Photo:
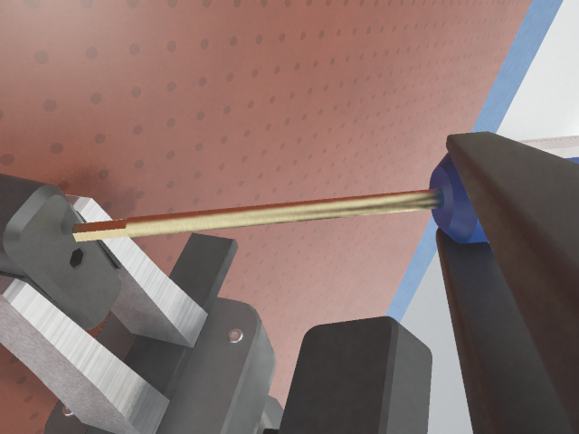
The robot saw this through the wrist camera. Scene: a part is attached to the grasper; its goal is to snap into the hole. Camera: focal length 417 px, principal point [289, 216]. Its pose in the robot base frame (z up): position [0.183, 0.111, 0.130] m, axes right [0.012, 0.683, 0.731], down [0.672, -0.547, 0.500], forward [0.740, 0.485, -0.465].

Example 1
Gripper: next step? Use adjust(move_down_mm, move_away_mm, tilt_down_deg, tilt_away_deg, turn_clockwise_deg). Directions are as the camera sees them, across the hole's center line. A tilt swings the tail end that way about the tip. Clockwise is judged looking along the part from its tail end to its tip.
adjust(4.7, 5.6, 19, -9, -18)

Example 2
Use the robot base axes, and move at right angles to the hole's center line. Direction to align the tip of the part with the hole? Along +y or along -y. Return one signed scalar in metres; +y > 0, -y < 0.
-0.0011

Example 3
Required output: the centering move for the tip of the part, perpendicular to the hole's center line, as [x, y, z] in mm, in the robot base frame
[7.2, -1.1, 0.5]

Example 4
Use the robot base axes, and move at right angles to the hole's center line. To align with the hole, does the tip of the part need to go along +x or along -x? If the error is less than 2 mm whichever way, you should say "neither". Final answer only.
+x

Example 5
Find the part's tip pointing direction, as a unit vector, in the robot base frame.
[0.04, -0.74, -0.67]

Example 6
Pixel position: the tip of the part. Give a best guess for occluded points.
[76, 232]

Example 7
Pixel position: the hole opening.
[78, 258]

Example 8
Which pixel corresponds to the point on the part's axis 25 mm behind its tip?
[209, 219]

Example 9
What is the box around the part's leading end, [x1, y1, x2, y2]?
[71, 223, 81, 241]

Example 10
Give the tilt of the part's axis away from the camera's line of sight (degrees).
64

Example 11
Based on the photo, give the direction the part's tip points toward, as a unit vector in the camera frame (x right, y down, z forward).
[-1.00, 0.09, -0.02]

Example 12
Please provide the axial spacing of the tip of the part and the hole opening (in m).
0.0020

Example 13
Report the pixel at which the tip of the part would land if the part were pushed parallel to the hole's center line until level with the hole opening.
[67, 230]
